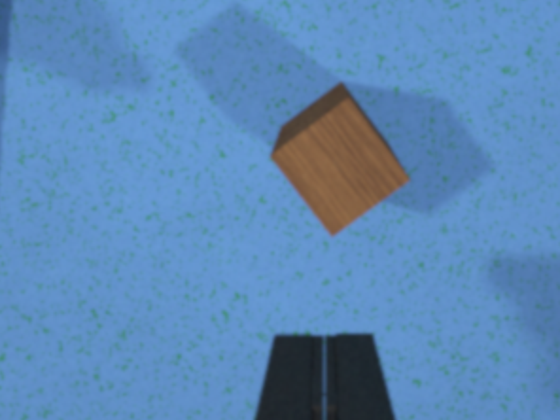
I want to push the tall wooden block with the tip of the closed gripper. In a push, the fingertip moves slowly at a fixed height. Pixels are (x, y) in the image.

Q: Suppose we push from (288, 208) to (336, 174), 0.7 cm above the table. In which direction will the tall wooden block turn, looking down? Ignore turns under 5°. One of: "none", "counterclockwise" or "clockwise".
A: counterclockwise
